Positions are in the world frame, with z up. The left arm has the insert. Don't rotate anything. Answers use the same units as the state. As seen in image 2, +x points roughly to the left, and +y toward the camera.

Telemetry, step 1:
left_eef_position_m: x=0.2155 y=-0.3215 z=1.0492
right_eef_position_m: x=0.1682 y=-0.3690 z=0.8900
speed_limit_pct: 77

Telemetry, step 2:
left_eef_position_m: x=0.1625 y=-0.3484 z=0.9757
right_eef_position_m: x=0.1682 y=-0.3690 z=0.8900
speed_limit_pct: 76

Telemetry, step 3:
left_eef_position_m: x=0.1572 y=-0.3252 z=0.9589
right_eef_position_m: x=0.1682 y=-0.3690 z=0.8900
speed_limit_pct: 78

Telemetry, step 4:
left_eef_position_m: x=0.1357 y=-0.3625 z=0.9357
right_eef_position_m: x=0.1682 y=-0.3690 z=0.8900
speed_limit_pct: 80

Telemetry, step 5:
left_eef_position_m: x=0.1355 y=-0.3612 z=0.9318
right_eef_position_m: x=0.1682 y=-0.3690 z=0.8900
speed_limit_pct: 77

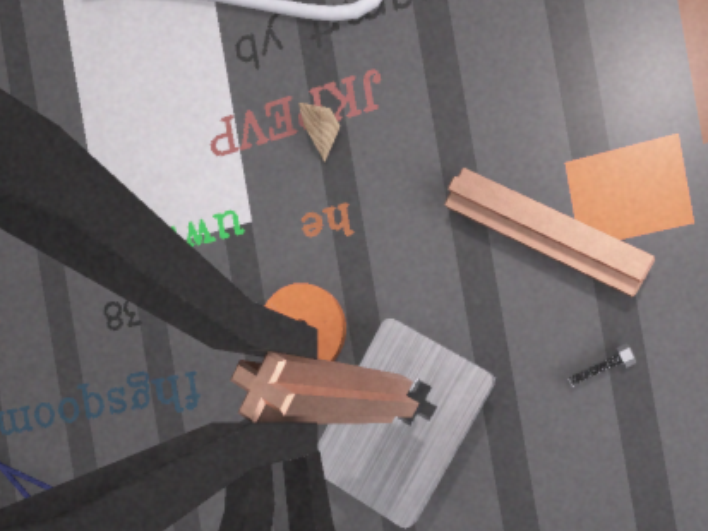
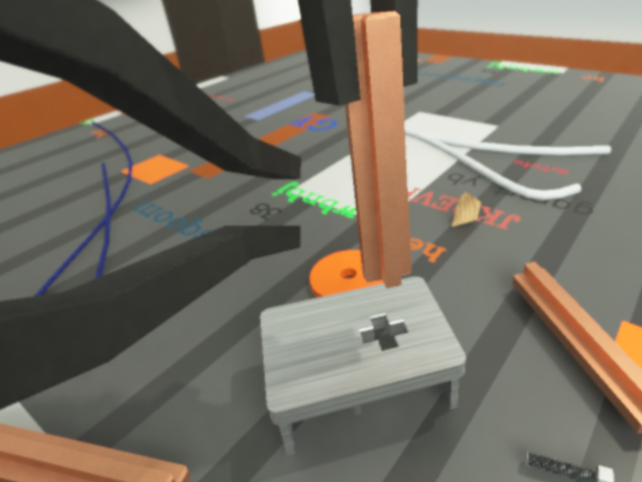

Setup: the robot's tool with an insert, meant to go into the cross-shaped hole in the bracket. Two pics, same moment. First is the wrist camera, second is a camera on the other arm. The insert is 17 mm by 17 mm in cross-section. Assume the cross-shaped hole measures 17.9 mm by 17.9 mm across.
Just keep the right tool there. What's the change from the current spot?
x=0.0000 y=0.0000 z=0.0000

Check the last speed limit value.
77%
